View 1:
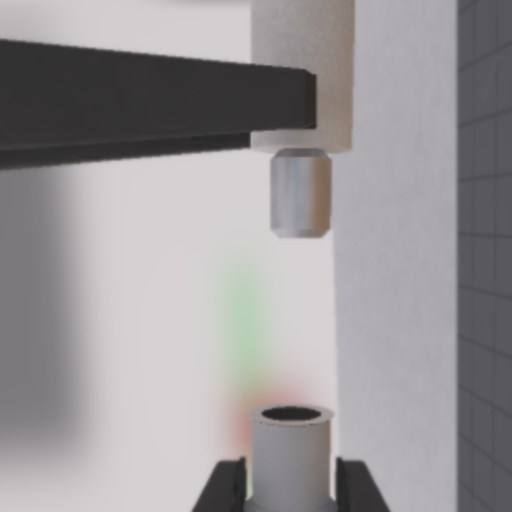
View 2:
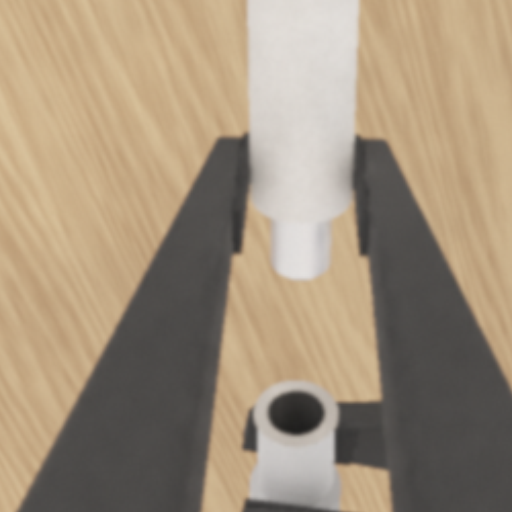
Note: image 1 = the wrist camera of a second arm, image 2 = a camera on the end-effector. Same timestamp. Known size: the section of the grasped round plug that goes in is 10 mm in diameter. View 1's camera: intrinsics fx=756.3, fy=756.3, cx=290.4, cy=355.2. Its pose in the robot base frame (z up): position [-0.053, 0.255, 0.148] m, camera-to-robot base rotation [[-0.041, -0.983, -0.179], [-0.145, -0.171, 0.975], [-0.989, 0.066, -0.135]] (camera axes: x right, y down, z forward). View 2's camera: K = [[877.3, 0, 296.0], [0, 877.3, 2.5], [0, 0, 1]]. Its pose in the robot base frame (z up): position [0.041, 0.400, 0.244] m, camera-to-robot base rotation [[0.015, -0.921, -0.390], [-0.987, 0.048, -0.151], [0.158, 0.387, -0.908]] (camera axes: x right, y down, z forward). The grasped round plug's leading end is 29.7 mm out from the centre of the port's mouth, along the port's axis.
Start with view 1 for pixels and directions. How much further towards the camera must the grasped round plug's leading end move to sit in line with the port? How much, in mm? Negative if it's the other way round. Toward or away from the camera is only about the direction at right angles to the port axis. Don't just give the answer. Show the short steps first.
View 1: tip at (300, 238), port at (291, 413)
View 2: tip at (300, 267), port at (296, 412)
Let g be the gap along the axis, d the offset away from view 1's camera, and s the offset to the right in view 1
s ≈ 1.4 mm
In view 1 it looks 28.7 mm out along the axis: 0.97 g + 0.25 d = 28.7
In view 2 it looks 0.5 mm across the axis (right is positive): -1.0 d - 0.01 s = 0.5
Solving: g = 29.7 mm, d = -0.5 mm
=> -0.5

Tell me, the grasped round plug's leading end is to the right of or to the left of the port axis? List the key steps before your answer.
Tip at (300, 238), port at (291, 413)
Gap along the axis ≈ 29.7 mm
Pushed straight in, it lands at (299, 414)
Its miss has a component of 7.9 px to the right
Scale that way ≈ 5.85 px/mm
Offset = 7.9 / 5.85 = 1.4 mm
=> right
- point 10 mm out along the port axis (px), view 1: (291, 356)
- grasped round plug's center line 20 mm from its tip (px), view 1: (301, 111)
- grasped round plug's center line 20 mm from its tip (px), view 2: (301, 161)
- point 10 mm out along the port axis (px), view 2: (296, 367)
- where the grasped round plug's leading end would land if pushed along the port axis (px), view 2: (299, 406)
